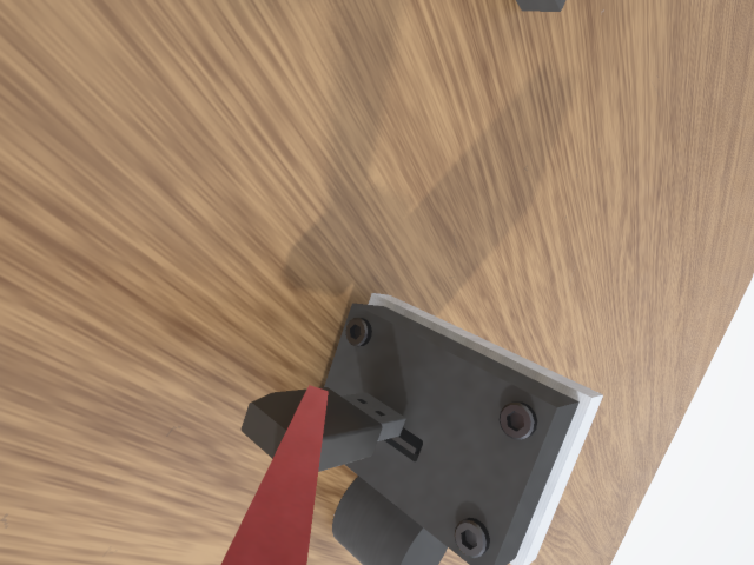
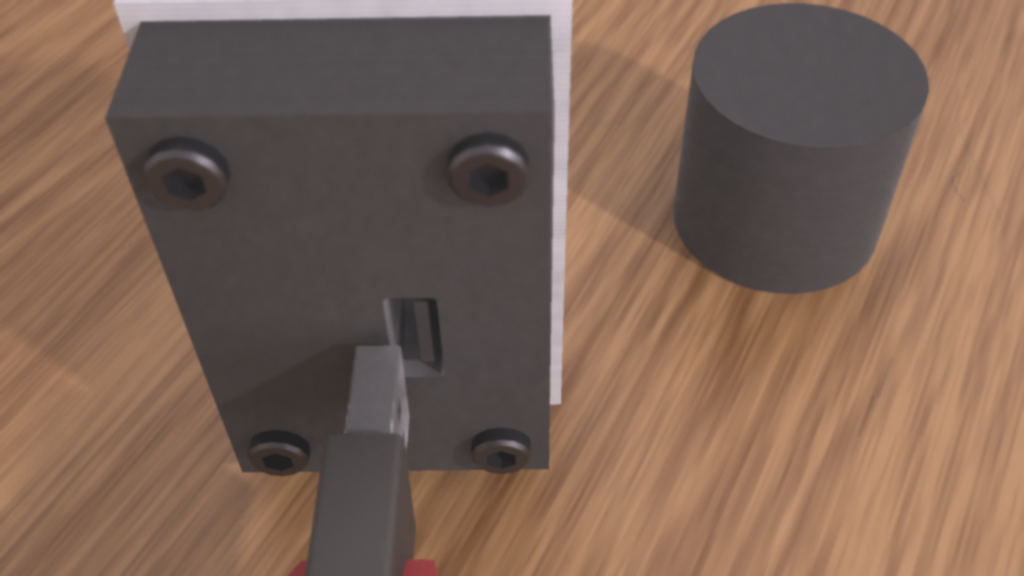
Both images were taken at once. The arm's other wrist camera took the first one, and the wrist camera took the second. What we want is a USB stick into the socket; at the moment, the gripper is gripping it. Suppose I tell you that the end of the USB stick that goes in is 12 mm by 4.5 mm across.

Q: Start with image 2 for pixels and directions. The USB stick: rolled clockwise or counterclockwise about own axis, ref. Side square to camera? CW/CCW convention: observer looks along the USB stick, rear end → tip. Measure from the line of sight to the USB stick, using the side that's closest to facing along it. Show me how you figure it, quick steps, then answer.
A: Across its tip, its midline runs from (361, 381) to (405, 381)
Square to the camera, that would run from (361, 379) to (405, 383)
So it's rolled about 9° counterclockwise
=> Counterclockwise
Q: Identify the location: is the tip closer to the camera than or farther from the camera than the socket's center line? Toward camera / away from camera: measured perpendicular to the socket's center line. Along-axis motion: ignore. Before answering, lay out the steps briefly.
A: Image 2: tip at (383, 381), socket at (415, 339)
Image 1: tip at (382, 413), socket at (397, 437)
Let g be the gap along the axis, d the offset away from image 2's camera, and s the offset to the right in image 2
s ≈ -2.8 mm
In image 2 it looks 4.6 mm out along the axis: 0.79 g + 0.62 d + 0.01 s = 4.6
In image 1 it looks -5.6 mm across the axis (down is positive): -0.74 d + 0.67 s = -5.6
Solving: g = 1.9 mm, d = 5.0 mm
=> Farther
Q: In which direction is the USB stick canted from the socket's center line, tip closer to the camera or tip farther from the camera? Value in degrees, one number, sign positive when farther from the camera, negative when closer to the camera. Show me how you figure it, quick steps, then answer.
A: If it were straight, the USB stick would be seen about 54° from end-on
It's seen about 52° from end-on
Its rear end leans 54 - 52 = 2° closer to the camera, so its tip points farther from the camera
=> 2
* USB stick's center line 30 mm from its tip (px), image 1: (284, 432)
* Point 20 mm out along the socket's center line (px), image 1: (337, 450)
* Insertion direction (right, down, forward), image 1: [0.62, 0.10, 0.78]
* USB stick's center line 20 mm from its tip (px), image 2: (365, 556)
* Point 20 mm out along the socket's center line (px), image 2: (402, 515)
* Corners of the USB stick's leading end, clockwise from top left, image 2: (355, 344), (400, 344), (409, 416), (367, 416)
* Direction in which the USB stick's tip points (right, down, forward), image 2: [0.00, -0.73, 0.68]
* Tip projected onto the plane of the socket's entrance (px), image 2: (385, 367)
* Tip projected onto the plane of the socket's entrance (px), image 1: (387, 412)
